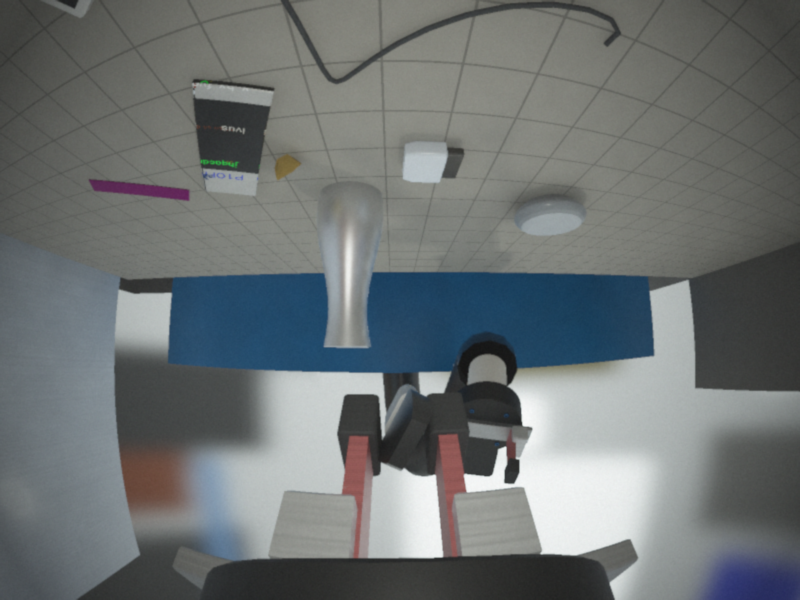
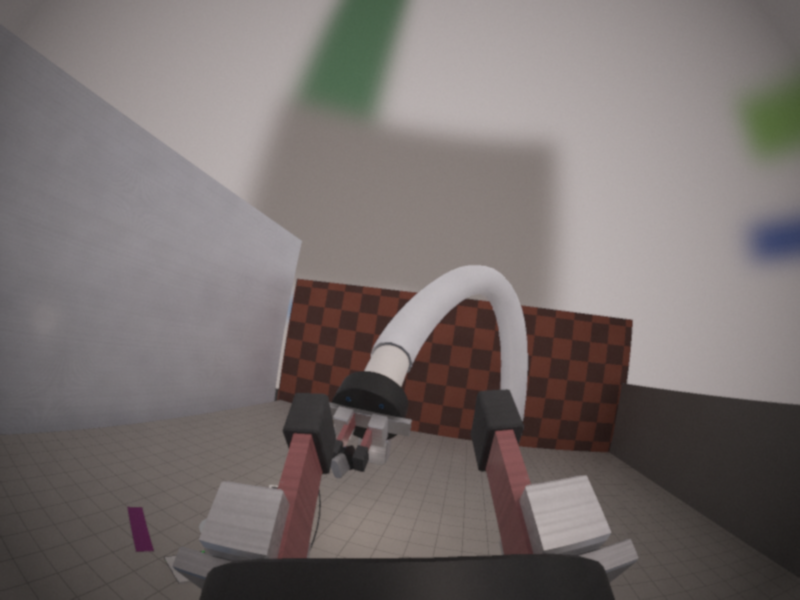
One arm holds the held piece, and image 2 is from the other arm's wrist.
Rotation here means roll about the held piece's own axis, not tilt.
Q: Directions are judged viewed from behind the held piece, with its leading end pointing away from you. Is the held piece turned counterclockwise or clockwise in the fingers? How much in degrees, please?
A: Clockwise, 27.8°
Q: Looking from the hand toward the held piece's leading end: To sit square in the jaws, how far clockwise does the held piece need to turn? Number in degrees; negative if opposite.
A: -27.8
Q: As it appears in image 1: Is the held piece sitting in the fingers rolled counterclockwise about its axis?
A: No
